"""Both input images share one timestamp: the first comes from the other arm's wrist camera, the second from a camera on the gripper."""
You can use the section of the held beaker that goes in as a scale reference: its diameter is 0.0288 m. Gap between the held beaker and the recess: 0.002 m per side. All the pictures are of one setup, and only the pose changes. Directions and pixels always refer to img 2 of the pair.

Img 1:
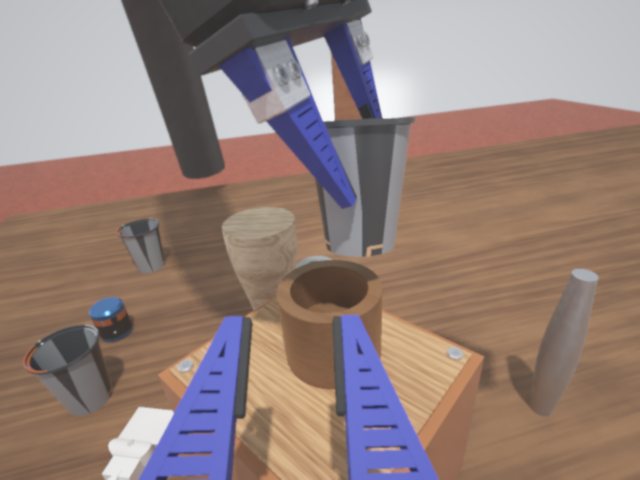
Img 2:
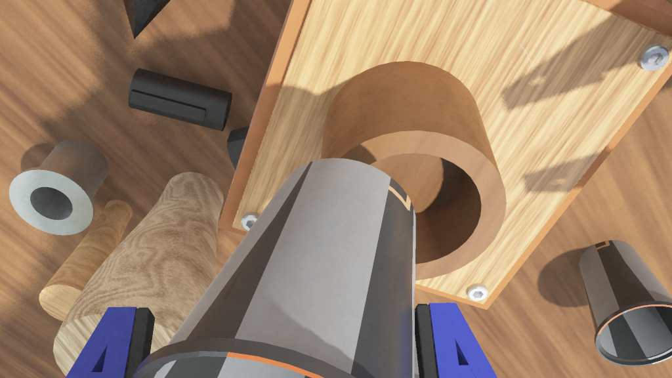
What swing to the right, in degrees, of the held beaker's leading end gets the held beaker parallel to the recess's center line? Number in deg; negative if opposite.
-11
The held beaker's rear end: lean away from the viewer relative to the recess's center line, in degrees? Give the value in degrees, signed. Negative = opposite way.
+2
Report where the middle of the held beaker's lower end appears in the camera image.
[345, 215]

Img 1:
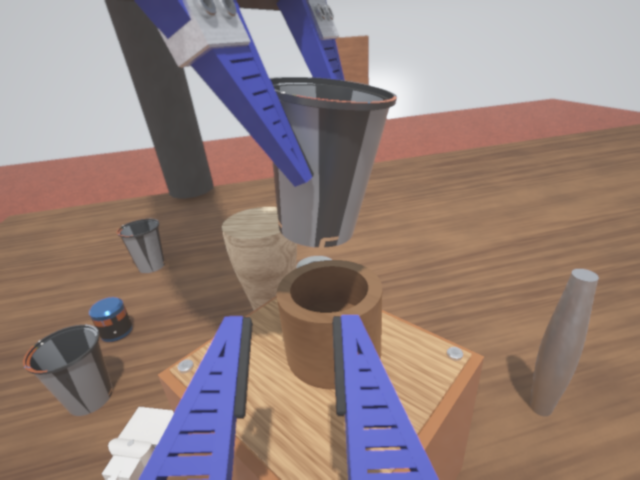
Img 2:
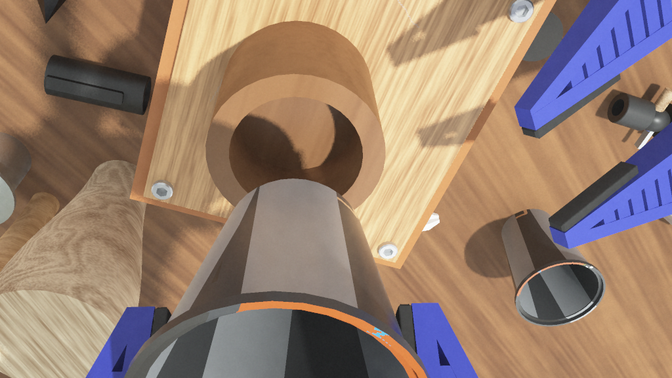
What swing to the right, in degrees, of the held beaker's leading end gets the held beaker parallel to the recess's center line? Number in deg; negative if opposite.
-2
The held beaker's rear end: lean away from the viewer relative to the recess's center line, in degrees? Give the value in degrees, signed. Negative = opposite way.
-9
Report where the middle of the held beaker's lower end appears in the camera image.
[294, 241]
